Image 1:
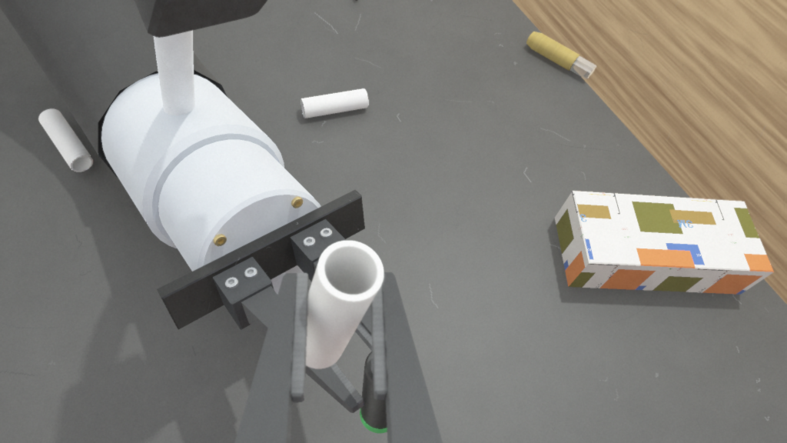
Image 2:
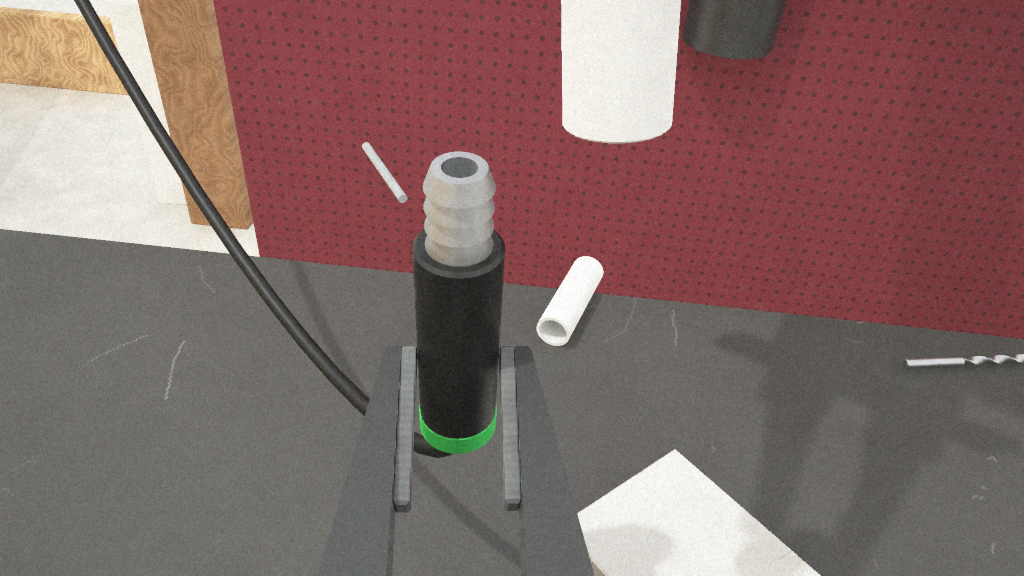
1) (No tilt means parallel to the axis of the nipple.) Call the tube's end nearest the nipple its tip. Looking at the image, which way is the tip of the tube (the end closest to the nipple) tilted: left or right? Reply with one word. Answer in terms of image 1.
left

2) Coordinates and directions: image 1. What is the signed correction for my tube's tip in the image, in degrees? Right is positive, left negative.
10°

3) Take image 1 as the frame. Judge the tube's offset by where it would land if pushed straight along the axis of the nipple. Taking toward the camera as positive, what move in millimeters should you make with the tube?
-5.3 mm

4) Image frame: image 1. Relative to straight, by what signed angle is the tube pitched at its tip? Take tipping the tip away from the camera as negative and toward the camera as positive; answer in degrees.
-5°

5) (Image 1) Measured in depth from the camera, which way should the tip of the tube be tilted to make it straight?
Toward the camera

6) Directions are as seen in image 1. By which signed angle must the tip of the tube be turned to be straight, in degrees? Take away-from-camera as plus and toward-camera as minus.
-5°

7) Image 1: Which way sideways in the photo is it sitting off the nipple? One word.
left

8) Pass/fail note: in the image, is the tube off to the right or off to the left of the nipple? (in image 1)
Off to the left
